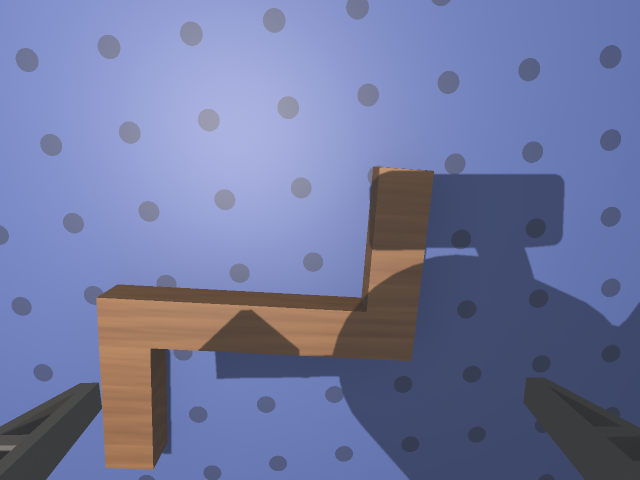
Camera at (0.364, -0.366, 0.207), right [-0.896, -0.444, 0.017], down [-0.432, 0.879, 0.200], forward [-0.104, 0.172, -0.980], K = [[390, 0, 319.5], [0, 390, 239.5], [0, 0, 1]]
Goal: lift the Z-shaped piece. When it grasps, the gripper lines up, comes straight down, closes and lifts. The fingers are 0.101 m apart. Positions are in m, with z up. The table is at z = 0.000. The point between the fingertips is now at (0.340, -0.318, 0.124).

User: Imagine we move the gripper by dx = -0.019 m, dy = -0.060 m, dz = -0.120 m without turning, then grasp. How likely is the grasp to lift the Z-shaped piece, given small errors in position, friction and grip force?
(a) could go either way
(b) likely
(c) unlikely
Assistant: b

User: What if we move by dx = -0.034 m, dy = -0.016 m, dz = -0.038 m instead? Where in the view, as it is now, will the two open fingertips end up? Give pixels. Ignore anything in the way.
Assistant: (276, 328) and (576, 326)

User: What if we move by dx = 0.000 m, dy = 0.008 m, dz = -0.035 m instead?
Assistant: (148, 353) and (456, 349)
